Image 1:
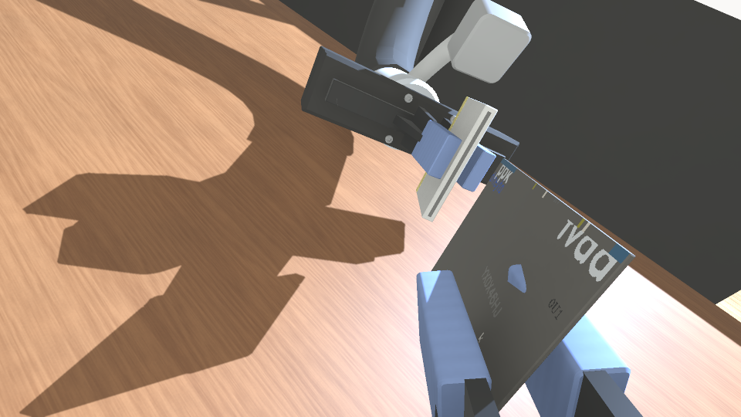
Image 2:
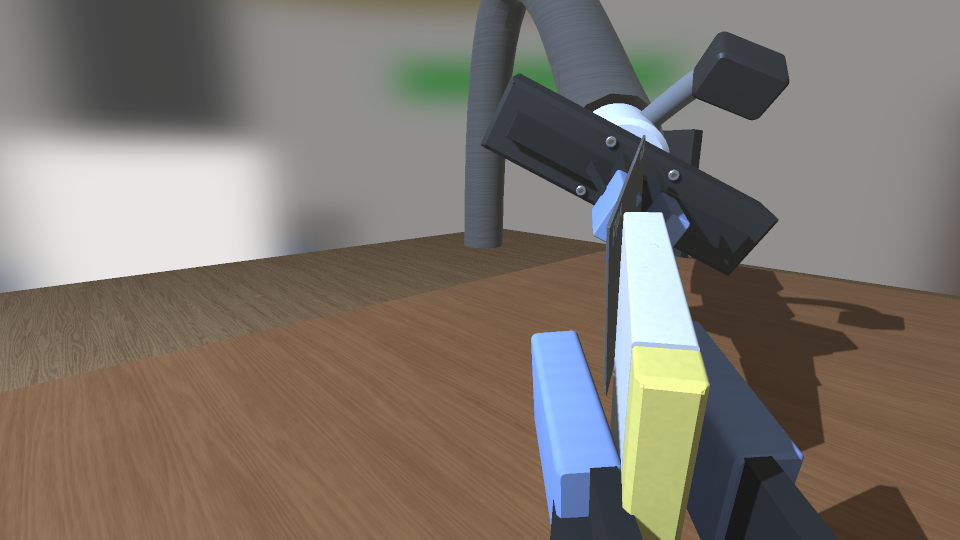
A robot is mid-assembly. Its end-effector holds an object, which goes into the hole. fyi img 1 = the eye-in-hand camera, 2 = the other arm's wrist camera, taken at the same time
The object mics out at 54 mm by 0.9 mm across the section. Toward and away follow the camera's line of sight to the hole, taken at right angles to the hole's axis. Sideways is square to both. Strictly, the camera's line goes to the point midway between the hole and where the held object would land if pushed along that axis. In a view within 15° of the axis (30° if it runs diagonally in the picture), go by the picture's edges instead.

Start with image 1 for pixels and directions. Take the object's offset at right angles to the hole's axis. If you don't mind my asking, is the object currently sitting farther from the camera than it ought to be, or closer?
farther
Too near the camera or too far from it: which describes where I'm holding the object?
Too far from it.
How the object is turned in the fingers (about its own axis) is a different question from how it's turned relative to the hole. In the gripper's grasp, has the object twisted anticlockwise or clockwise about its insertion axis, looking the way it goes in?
Clockwise
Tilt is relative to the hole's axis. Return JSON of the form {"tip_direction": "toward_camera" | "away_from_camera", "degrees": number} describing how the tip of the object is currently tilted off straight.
{"tip_direction": "away_from_camera", "degrees": 8.4}
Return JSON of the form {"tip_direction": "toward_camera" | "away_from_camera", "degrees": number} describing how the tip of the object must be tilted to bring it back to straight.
{"tip_direction": "toward_camera", "degrees": 8.4}
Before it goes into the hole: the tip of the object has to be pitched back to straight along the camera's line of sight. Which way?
Toward the lens
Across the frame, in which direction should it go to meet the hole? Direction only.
right
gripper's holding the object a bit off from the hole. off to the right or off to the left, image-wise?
to the left
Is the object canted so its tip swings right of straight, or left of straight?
Right
